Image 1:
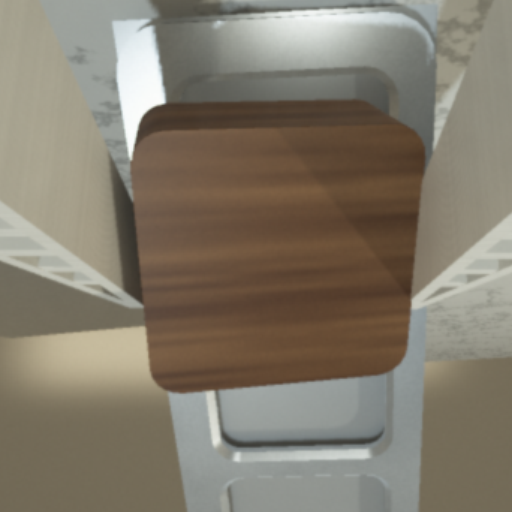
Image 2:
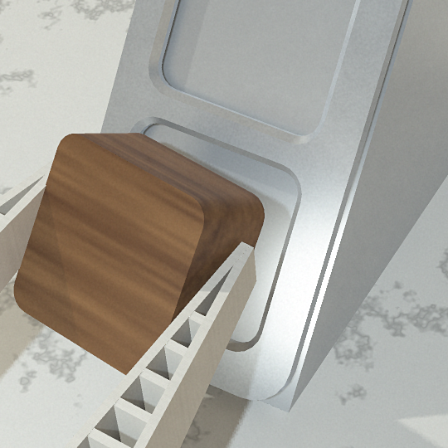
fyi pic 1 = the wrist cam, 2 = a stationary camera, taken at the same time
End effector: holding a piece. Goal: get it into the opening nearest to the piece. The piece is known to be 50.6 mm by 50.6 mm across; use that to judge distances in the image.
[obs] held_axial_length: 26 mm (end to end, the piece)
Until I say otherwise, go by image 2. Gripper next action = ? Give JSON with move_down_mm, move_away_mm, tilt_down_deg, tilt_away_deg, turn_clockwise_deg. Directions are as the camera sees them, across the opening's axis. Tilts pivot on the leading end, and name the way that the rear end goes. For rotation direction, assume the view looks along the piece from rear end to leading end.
{"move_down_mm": -2.4, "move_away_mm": 3.8, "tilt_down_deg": 6, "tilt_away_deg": -9, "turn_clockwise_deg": -4}
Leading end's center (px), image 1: [263, 219]
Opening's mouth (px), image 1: [287, 183]
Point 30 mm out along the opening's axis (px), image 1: [283, 226]
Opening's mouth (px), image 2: [194, 234]
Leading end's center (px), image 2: [168, 250]
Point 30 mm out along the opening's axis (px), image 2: [144, 247]
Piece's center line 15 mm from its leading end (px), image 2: [133, 253]
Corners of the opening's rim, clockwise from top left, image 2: [140, 117], [300, 179], [249, 351], [93, 286]
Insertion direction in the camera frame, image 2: [0.36, -0.11, 0.93]
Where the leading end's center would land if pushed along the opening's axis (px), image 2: [208, 239]
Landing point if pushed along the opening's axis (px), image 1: [269, 185]
